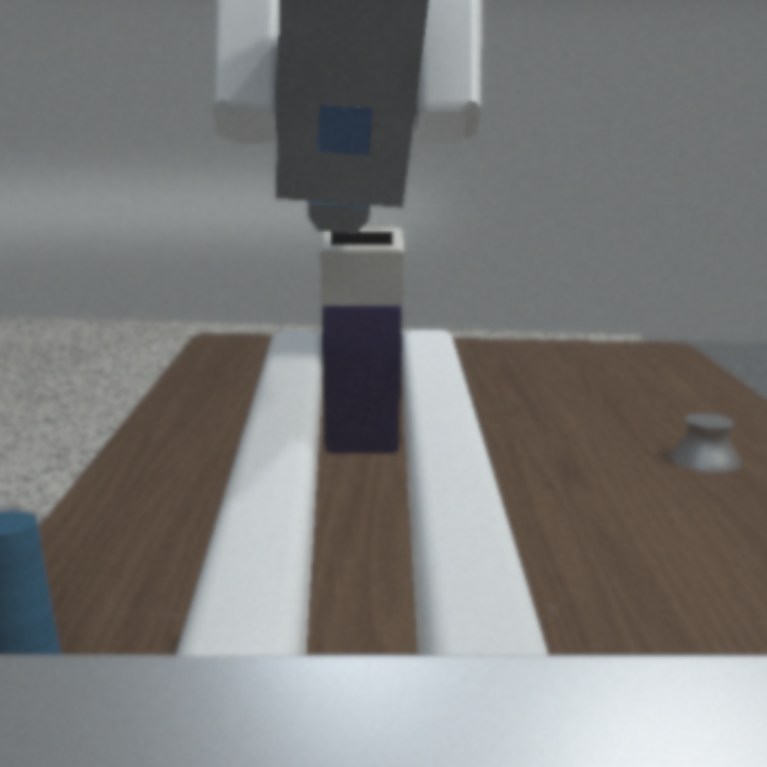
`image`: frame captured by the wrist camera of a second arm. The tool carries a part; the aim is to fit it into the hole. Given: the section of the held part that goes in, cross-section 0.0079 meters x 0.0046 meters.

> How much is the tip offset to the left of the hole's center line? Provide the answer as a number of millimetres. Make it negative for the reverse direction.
+3.2

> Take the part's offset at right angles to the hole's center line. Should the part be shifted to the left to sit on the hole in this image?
No
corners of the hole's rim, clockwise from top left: [331, 230], [392, 230], [393, 245], [330, 245]
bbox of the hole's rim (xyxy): [330, 230, 393, 245]

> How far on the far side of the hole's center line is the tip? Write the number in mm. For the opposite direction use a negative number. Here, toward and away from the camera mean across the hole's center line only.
-1.5
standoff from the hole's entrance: 2.5 mm
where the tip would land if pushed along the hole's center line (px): [337, 242]

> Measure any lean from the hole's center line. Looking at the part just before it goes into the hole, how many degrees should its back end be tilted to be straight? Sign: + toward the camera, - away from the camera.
-13.7°

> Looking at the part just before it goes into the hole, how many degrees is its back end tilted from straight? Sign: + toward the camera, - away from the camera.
+13.7°
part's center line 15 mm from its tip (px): [344, 122]

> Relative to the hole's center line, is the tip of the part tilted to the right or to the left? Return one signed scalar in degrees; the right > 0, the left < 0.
-4.2

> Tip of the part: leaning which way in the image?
Left
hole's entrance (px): [362, 238]
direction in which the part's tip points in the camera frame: [-0.08, 0.71, 0.70]

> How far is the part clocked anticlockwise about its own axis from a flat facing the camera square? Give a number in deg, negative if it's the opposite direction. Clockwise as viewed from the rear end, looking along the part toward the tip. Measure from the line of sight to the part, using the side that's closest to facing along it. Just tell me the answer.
+0.6
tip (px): [337, 225]
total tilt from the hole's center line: 14.3 degrees
